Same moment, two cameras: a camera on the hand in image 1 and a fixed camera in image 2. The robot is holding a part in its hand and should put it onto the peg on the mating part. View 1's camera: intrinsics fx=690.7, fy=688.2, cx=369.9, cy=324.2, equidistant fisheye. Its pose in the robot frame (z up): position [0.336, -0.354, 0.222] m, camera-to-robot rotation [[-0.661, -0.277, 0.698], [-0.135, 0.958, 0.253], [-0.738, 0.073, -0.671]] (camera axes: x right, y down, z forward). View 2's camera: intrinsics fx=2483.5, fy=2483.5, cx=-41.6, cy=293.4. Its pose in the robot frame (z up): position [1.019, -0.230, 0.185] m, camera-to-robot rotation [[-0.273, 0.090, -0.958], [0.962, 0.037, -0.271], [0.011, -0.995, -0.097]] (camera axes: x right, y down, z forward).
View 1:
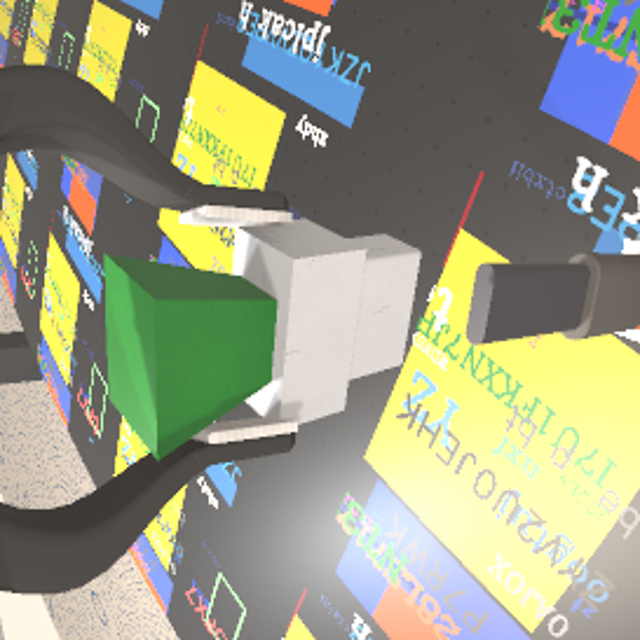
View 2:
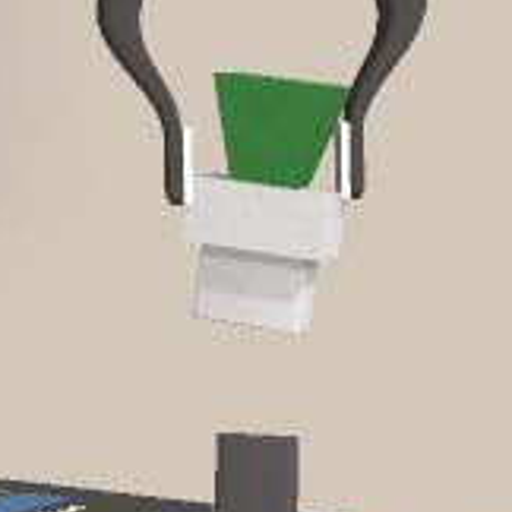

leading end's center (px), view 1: (393, 299)
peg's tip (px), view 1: (480, 304)
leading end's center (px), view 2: (250, 323)
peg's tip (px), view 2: (257, 436)
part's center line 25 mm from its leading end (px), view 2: (264, 219)
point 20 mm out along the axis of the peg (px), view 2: (259, 353)
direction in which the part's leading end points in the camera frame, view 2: [-0.12, 0.98, 0.13]
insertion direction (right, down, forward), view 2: [-0.01, 1.00, 0.10]
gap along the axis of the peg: 27 mm
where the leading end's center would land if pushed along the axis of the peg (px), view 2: (248, 436)
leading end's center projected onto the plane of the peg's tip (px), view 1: (475, 294)
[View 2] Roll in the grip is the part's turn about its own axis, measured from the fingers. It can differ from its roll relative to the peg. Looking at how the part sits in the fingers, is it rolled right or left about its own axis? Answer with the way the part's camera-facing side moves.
left
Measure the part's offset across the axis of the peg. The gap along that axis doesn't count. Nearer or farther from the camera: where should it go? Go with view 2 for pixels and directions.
farther
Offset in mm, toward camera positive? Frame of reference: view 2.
1 mm
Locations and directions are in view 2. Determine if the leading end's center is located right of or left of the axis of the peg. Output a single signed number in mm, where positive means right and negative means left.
-2
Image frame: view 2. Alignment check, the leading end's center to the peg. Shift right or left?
right
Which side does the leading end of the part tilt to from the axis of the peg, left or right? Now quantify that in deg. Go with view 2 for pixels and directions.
6° left
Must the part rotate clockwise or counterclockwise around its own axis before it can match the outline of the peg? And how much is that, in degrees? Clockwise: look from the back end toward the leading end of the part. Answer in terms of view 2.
7° counterclockwise
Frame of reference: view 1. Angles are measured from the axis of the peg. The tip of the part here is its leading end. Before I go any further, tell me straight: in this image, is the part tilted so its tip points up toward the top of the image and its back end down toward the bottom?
Yes
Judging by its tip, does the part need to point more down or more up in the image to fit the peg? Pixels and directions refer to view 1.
down
